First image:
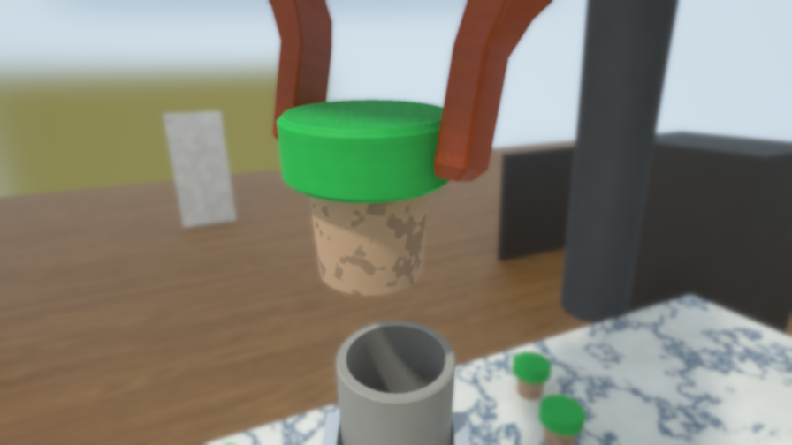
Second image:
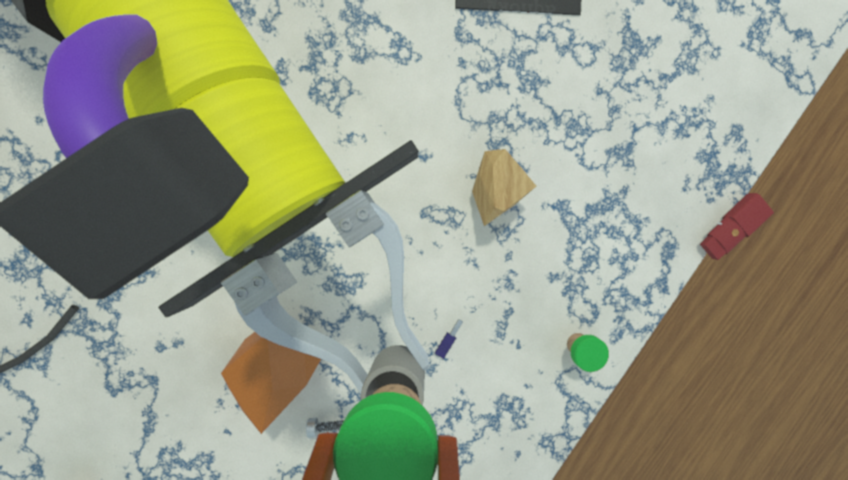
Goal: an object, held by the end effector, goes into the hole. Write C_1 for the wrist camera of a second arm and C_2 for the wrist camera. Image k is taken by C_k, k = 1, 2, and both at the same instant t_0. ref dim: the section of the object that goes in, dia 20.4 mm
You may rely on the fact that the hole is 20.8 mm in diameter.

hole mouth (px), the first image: (395, 356)
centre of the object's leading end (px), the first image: (371, 267)
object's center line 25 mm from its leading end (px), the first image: (368, 132)
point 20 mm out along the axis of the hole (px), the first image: (395, 272)
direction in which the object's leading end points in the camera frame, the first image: [0.00, 0.92, 0.40]
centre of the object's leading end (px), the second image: (394, 412)
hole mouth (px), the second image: (392, 397)
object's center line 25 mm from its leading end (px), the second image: (386, 451)
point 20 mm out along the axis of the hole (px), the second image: (386, 420)
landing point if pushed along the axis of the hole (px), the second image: (399, 387)
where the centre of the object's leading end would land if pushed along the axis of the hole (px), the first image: (374, 361)
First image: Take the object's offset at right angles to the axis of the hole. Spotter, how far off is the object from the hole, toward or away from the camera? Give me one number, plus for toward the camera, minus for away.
+1.6 mm
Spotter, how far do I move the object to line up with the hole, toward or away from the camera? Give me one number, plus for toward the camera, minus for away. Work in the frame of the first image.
-1.6 mm
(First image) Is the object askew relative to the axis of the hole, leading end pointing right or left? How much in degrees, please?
0.0 degrees
